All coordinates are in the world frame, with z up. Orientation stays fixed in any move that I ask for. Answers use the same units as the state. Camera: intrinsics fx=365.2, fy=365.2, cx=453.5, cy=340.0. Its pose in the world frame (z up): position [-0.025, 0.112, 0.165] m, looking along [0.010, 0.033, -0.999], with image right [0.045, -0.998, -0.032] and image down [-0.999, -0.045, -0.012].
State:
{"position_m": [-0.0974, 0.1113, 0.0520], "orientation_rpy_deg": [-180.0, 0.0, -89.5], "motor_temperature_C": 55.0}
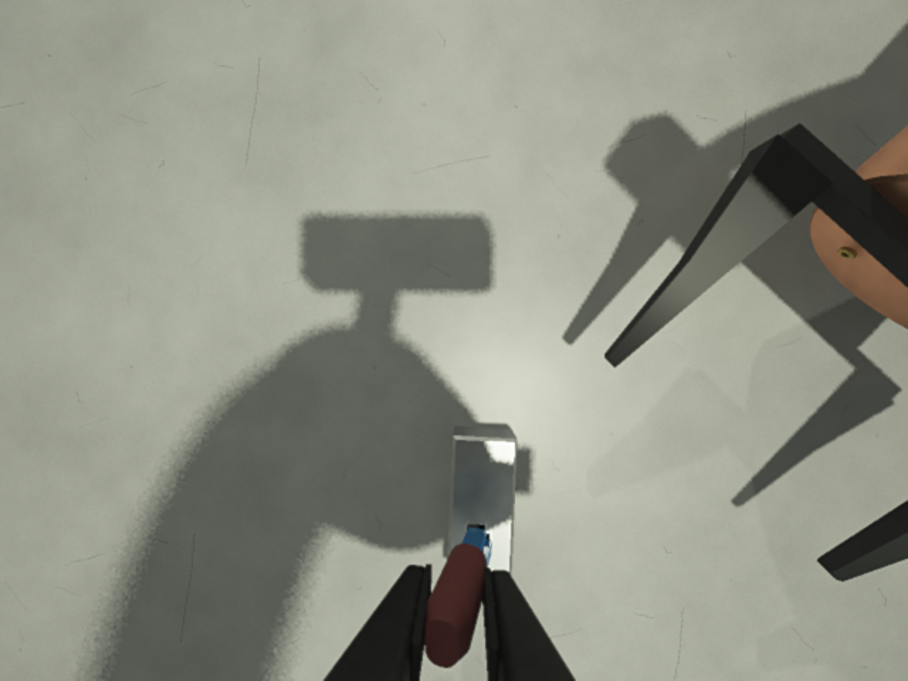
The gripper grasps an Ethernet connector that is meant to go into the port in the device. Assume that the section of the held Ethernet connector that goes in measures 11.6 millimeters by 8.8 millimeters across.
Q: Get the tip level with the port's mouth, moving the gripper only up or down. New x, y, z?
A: [-0.0974, 0.1113, 0.0393]

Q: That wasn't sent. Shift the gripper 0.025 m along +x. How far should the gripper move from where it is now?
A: [0.0250, 0.0000, 0.0000]
